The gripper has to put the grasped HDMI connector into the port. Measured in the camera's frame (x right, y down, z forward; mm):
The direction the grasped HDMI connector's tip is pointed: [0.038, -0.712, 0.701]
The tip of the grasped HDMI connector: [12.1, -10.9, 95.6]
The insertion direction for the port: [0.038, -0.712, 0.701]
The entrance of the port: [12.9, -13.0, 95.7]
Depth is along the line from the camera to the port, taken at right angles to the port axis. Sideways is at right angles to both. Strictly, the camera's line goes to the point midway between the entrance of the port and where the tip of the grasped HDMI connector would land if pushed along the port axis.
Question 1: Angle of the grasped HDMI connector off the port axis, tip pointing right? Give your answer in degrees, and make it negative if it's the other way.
0
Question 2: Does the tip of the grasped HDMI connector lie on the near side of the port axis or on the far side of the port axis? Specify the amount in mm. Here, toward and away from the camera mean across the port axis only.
1 mm to the far side
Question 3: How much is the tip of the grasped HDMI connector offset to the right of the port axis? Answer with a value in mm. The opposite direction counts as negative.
-1
